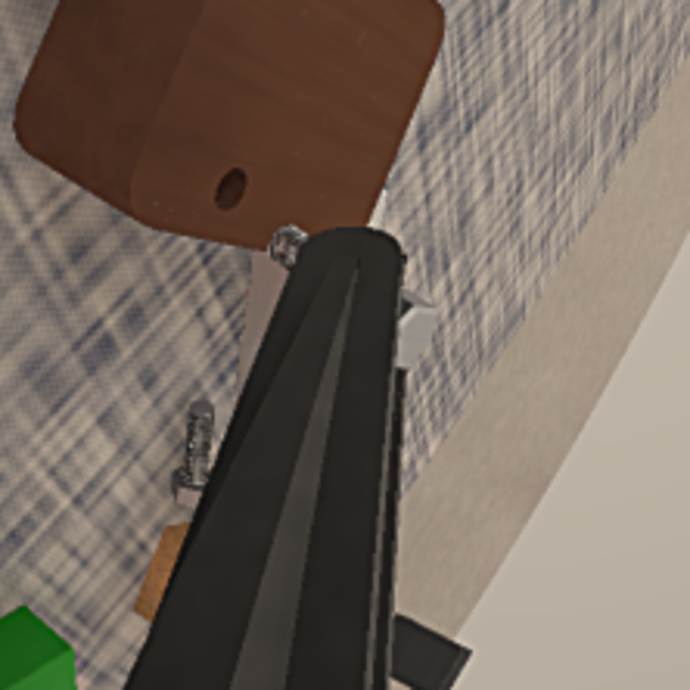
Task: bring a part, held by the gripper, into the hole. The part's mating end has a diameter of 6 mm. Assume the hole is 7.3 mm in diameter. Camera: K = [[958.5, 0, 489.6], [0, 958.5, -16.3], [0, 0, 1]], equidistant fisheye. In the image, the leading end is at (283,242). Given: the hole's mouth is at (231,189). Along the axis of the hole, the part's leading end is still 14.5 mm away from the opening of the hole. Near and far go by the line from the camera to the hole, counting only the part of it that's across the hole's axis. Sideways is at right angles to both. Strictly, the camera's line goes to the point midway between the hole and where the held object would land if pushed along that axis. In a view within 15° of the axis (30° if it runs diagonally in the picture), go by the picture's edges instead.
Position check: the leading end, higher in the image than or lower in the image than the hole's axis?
lower
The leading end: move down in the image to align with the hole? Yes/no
no
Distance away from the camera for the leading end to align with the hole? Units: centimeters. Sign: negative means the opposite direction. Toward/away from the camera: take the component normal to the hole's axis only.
0.34
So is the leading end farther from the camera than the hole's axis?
no
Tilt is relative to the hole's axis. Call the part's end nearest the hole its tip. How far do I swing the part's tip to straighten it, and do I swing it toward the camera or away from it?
9°, toward the camera
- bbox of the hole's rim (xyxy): [215, 167, 246, 211]
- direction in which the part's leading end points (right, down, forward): [-0.74, -0.31, 0.59]
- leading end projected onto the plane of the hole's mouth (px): (209,204)
